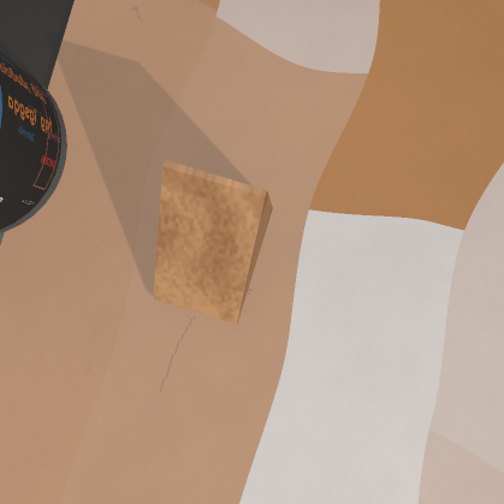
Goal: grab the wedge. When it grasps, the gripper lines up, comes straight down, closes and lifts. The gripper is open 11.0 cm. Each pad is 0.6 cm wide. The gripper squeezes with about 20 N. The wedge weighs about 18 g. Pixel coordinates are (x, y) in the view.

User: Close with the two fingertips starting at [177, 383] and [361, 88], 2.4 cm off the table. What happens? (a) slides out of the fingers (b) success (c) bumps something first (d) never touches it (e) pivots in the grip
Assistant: a
